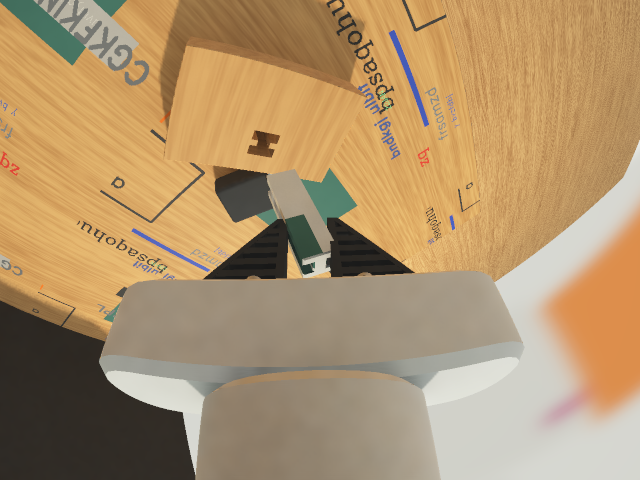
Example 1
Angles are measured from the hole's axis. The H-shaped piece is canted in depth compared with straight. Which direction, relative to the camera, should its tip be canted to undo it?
Away from the camera
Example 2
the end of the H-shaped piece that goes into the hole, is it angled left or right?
left
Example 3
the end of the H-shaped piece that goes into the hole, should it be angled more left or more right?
right
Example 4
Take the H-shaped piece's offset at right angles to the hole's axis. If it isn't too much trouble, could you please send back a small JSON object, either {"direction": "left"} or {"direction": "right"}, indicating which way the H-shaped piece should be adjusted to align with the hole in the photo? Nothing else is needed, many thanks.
{"direction": "left"}
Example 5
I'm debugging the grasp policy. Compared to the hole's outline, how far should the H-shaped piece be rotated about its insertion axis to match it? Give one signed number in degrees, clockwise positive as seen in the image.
23.4°
